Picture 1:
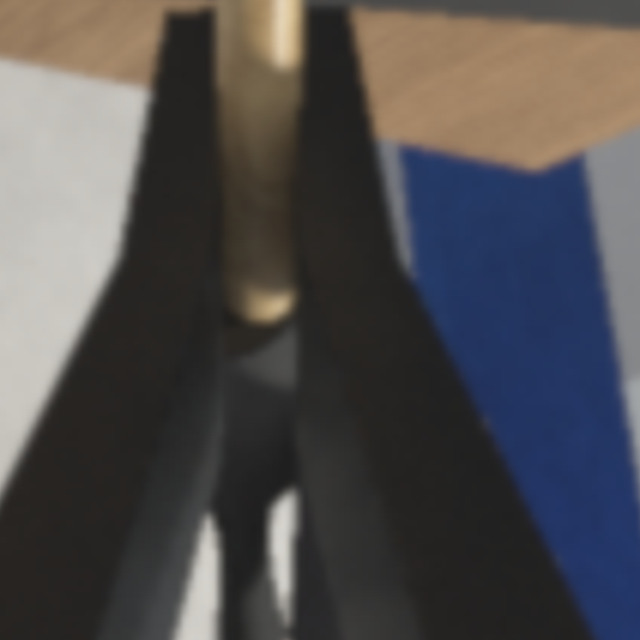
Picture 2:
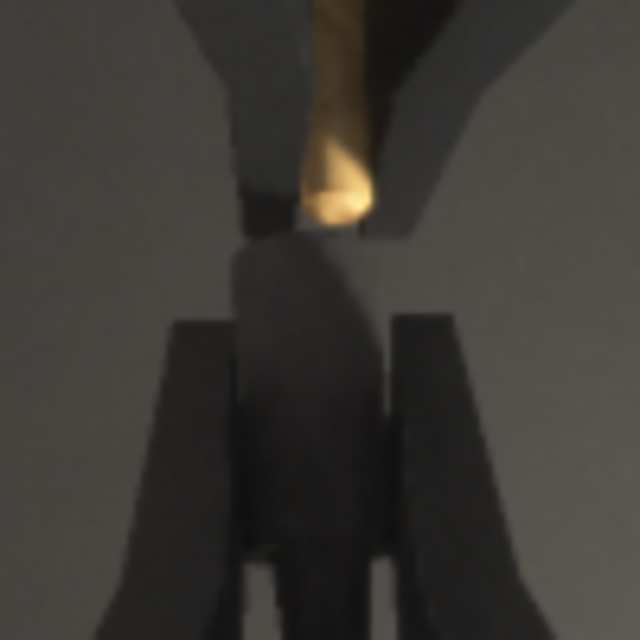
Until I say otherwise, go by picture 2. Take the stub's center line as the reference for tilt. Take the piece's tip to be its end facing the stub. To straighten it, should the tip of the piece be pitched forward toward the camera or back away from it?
The tip should be pitched forward toward the camera.

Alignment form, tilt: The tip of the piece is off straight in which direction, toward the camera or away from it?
The tip is off straight by 4° away from the camera.

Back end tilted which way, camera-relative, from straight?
Toward the camera.

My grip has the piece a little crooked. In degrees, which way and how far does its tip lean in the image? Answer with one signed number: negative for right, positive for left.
2°

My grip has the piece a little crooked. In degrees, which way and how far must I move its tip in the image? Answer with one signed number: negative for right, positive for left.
-2°

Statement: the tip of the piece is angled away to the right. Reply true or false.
false

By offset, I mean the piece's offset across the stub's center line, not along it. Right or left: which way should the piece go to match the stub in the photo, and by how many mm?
Right, 2.8 mm

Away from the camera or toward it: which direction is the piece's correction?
Toward the camera.

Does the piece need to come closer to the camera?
Yes.

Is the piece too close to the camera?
No.
